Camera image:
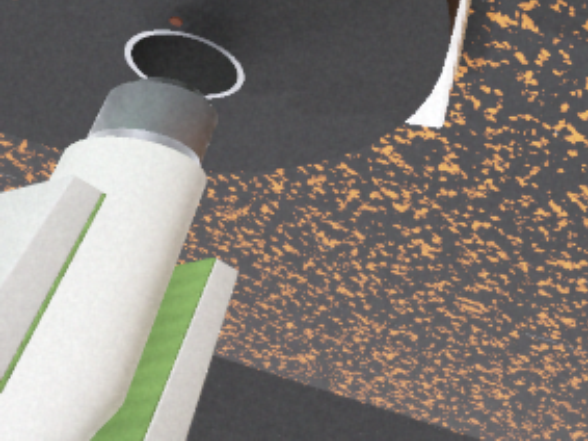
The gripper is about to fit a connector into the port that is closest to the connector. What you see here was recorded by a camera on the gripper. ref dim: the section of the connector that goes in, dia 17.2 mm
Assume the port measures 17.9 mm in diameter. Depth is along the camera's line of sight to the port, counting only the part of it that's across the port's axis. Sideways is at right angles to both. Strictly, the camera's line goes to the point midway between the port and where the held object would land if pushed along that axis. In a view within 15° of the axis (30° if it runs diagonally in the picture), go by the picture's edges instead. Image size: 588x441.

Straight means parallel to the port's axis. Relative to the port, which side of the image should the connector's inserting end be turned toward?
Right
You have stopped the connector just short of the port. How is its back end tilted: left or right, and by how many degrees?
Right, 2.9°
